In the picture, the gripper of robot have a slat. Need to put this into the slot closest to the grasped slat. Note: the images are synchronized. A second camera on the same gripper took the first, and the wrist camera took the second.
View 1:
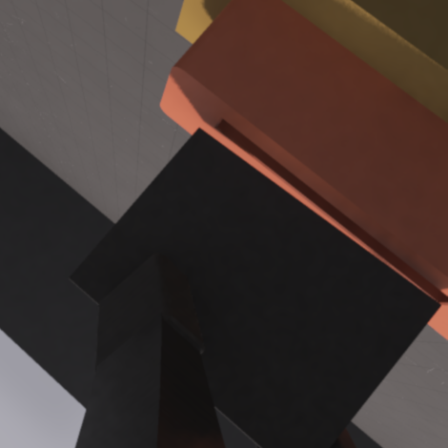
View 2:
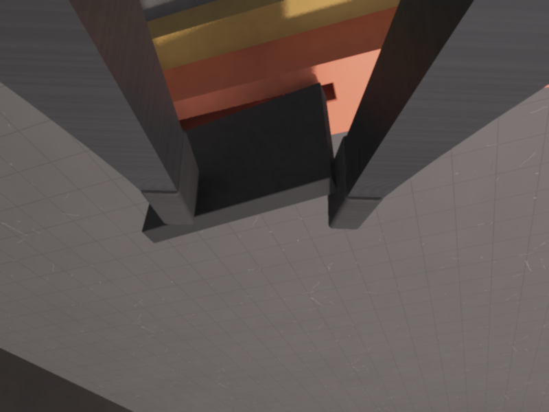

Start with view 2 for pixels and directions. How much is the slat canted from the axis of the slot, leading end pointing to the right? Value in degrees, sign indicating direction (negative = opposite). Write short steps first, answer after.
Leading end at x=243, y=117
30 mm back along its center line: x=237, y=177
If it were straight, that would be at x=237, y=177
The difference has a component of 0.0 px to the left
At about 3.24 px/mm, that's 0.0 / 3.24 = 0.0 mm
Its rear end leans asin(0.0 / 30) = 0° that way
Answer: 0
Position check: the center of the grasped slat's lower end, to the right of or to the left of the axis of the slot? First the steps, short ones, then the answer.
Leading end at x=243, y=117, slot at x=251, y=111
Gap along the axis ≈ 3.4 mm
Pushed straight in, it lands at x=243, y=112
Its miss has a component of 8.2 px to the left
Scale that way ≈ 2.77 px/mm
Offset = 8.2 / 2.77 = 3.0 mm
Answer: Left
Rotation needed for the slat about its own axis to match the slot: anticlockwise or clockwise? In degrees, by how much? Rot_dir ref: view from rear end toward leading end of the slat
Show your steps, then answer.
Across its leading end, its midline runs from x=171, y=143 to x=323, y=89
Matched to the slot, that would run from x=166, y=135 to x=325, y=98
So it's rolled about 7° anticlockwise
Answer: 7 deg clockwise
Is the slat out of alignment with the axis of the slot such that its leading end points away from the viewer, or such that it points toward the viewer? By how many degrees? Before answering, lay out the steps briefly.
If it were straight, the slat would be seen about 37° from end-on
It's seen about 37° from end-on
Its rear end leans 37 - 37 = 0°
Answer: 0 deg
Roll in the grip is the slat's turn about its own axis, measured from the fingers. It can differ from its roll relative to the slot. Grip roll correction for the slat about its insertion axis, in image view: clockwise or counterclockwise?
clockwise
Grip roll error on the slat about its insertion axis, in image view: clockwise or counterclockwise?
counterclockwise
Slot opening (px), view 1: x=329, y=210
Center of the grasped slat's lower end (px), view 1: x=309, y=213
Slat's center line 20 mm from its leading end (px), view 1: x=251, y=283
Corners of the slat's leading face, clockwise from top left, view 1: x=199, y=126, x=442, y=304, x=427, y=306, x=197, y=136
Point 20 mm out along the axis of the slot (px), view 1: x=271, y=281
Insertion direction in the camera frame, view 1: [0.66, -0.75, 0.09]
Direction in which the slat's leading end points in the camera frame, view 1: [0.66, -0.75, 0.09]
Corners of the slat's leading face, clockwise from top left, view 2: x=167, y=137, x=320, y=81, x=326, y=96, x=176, y=148
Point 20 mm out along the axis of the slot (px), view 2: x=249, y=147
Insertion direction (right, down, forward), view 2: [0.00, -0.75, 0.66]
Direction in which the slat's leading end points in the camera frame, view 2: [0.00, -0.75, 0.66]
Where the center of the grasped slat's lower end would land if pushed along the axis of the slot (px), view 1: x=319, y=201
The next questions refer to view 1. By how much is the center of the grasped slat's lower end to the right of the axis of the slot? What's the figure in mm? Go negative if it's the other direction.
-2.8
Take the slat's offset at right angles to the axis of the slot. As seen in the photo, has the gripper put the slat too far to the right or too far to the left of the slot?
It has put it too far to the left.
